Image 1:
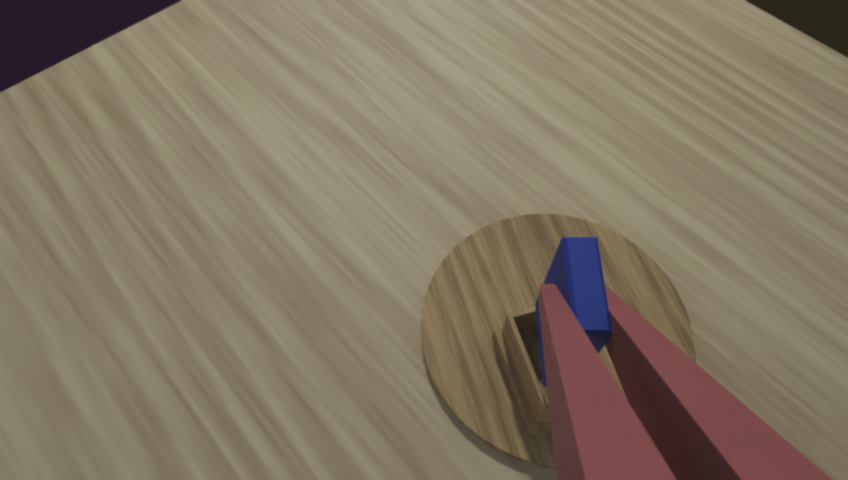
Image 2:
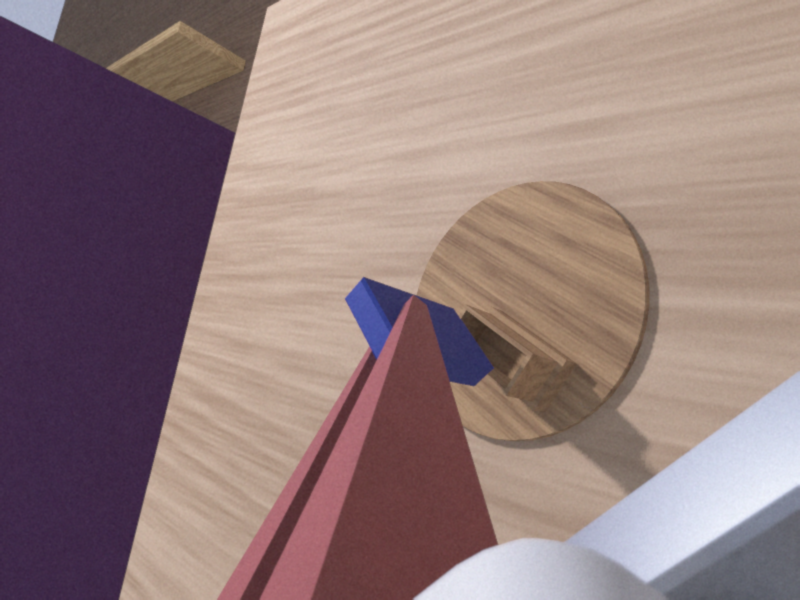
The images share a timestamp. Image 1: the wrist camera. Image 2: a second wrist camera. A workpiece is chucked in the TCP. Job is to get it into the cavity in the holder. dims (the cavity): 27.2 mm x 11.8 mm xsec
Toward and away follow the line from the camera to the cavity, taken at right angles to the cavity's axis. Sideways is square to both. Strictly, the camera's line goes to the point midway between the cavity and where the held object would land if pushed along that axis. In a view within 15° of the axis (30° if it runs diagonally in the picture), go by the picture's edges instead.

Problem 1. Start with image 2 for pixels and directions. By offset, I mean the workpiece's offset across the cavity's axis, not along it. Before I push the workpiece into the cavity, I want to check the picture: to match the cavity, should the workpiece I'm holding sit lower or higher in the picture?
higher

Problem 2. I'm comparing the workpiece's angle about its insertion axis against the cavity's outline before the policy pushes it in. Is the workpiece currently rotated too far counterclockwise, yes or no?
No.

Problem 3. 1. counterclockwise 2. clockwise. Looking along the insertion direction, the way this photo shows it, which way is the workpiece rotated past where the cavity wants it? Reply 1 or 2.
2

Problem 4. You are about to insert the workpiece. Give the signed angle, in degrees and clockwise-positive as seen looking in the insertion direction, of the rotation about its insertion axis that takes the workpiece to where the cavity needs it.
-16°

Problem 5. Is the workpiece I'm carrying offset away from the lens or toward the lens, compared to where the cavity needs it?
It's offset toward the lens.

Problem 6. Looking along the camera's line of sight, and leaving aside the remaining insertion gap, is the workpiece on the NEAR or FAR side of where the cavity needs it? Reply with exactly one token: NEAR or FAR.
NEAR

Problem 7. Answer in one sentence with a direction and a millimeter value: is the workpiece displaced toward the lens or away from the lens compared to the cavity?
It is displaced 0.8 mm toward the lens.

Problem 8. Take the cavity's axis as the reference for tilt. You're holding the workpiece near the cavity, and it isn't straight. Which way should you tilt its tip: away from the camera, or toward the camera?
toward

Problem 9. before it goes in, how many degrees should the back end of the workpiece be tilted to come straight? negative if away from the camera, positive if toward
-2°

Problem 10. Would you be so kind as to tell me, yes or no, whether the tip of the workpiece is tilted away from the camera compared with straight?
Yes
